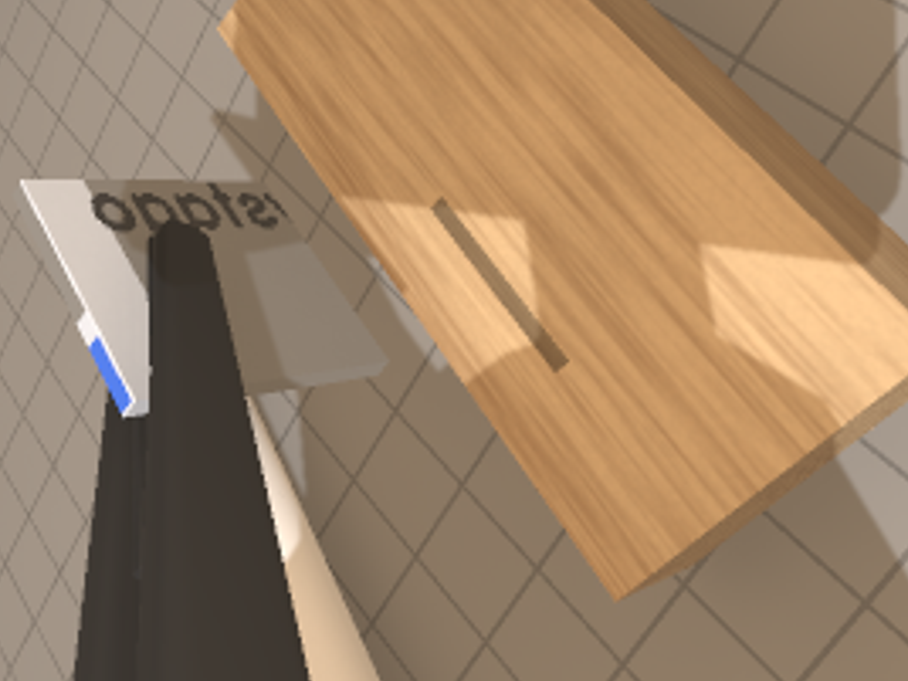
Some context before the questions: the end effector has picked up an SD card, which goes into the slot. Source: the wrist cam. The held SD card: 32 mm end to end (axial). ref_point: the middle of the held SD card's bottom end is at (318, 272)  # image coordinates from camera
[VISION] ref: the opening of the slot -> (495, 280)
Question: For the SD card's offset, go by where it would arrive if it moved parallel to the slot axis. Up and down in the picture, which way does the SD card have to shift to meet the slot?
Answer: Down
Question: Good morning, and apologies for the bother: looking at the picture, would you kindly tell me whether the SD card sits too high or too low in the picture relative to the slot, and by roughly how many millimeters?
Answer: Too high, by 2.4 mm
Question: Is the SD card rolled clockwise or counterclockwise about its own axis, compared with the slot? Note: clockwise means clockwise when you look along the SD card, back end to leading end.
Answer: counterclockwise
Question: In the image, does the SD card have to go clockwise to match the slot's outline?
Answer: Yes.
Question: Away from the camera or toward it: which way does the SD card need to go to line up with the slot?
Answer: toward
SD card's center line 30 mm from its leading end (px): (85, 288)
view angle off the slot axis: 33°
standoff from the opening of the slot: 29.1 mm
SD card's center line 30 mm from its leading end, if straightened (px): (85, 288)
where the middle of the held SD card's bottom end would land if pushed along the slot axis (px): (479, 260)
